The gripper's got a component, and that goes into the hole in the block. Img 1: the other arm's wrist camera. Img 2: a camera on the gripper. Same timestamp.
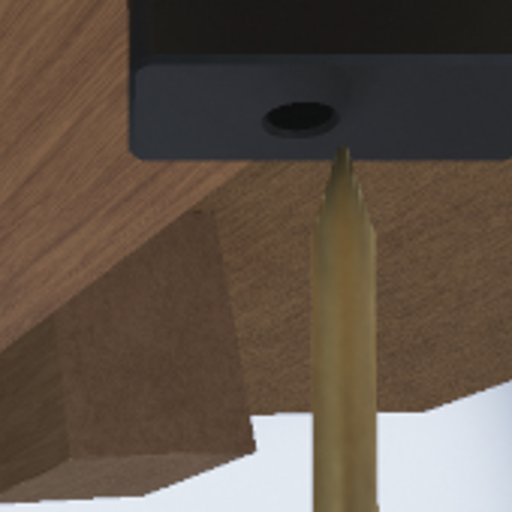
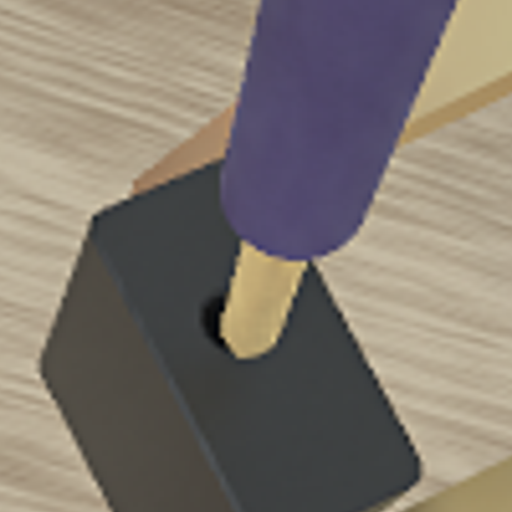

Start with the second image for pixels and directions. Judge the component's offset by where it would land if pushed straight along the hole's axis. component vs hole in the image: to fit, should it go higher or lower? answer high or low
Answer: high

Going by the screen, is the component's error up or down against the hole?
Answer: The error is down on the screen.

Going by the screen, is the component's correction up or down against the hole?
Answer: The correction is up on the screen.

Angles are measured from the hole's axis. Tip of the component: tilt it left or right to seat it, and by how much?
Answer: Left by 6.6°
